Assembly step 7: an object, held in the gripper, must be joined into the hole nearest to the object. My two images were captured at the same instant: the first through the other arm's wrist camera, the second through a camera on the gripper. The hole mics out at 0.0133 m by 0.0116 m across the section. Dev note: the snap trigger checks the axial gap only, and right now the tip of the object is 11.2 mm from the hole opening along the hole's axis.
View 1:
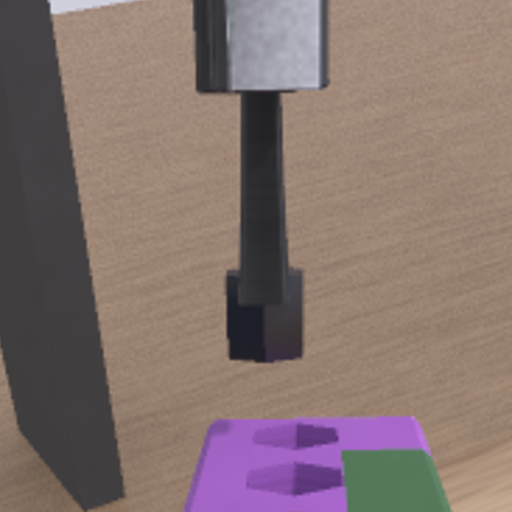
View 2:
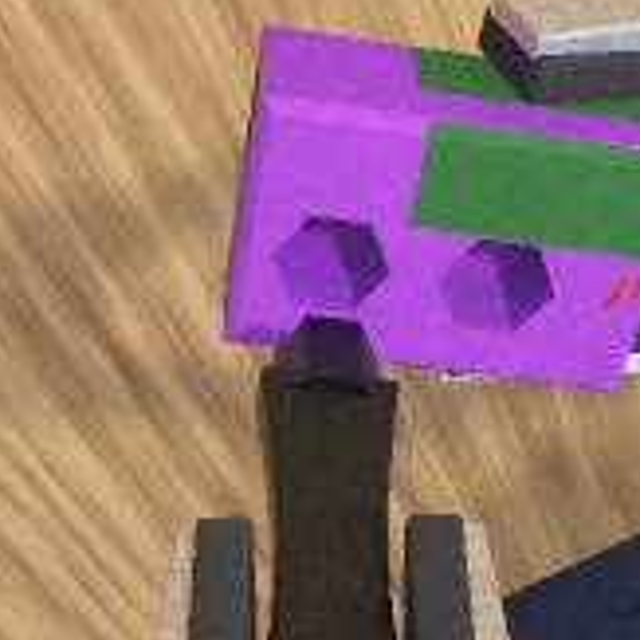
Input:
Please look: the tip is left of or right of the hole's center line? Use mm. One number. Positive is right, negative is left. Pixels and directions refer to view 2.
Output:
-0.8
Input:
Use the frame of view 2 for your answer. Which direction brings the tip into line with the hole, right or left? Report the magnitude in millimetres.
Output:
right, 0.8 mm
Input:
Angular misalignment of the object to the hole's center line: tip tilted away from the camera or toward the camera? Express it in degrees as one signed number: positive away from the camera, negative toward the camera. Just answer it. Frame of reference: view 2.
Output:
0
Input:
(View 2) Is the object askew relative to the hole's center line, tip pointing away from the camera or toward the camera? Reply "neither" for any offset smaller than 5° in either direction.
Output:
neither
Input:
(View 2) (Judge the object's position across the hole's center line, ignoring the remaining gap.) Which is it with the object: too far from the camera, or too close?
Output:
Too far from the camera, 3.7 mm.
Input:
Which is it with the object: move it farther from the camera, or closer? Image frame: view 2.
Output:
Move it closer to the camera, 3.7 mm.
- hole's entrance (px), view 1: (295, 435)
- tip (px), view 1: (266, 354)
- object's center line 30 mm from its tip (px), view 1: (261, 108)
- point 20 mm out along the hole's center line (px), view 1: (293, 286)
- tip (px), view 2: (325, 354)
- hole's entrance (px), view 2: (331, 265)
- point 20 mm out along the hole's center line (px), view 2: (334, 377)
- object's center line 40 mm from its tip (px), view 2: (330, 625)
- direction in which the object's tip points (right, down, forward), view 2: [0.02, -0.72, 0.69]
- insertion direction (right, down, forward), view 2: [0.02, -0.72, 0.69]
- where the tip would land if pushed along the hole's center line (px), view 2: (324, 294)
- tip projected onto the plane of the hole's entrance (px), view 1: (268, 436)
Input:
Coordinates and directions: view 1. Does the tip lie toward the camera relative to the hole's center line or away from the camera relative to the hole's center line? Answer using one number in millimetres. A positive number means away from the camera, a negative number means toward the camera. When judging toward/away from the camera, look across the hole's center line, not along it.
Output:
0.2
